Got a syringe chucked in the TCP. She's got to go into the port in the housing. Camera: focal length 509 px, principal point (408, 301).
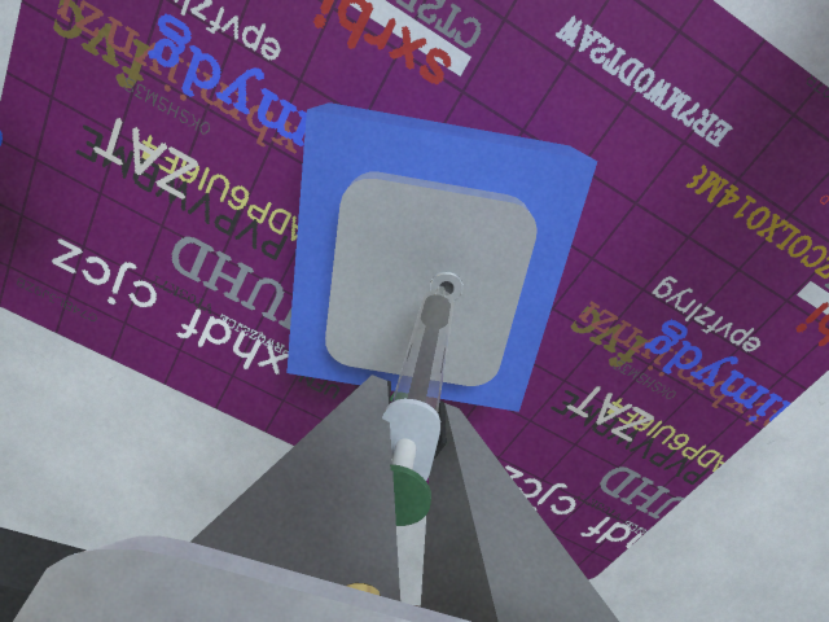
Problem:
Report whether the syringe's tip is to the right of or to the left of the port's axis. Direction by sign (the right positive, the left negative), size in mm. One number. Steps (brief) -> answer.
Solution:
Tip at (440, 290), port at (446, 288)
Gap along the axis ≈ 4.7 mm
Pushed straight in, it lands at (440, 285)
Its miss has a component of 5.5 px to the left
Scale that way ≈ 2.58 px/mm
Offset = 5.5 / 2.58 = 2.1 mm
Answer: -2.1
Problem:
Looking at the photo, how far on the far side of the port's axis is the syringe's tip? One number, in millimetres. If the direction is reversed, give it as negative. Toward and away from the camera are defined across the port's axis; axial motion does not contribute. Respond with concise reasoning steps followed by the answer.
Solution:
Tip at (440, 290), port at (446, 288)
Gap along the axis ≈ 4.7 mm
Pushed straight in, it lands at (440, 285)
Its miss has a component of 3.2 px nearer to the camera
Scale that way ≈ 2.37 px/mm
Offset = 3.2 / 2.37 = 1.4 mm
Answer: -1.4
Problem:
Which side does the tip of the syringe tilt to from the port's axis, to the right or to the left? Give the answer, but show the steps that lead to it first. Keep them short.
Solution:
Tip at (440, 290)
50 mm back along its center line: (426, 353)
If it were straight, that would be at (442, 357)
The difference has a component of 15.6 px to the left
At about 3.44 px/mm, that's 15.6 / 3.44 = 4.5 mm
Its tail end leans asin(4.5 / 50) = 5° that way, so its tip points to the right
Answer: right
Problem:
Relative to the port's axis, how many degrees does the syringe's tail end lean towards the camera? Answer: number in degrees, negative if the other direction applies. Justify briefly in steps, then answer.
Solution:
Tip at (440, 290)
50 mm back along its center line: (426, 353)
If it were straight, that would be at (442, 357)
The difference has a component of 3.5 px nearer to the camera
At about 2.98 px/mm, that's 3.5 / 2.98 = 1.2 mm
Its tail end leans asin(1.2 / 50) = 1° that way, so its tip points further from the camera
Answer: +1
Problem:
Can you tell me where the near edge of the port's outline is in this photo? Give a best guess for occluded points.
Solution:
(446, 281)
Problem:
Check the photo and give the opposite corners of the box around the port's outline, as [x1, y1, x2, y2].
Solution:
[438, 281, 454, 295]
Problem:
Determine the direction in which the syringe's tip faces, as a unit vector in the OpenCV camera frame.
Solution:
[0.14, -0.39, 0.91]
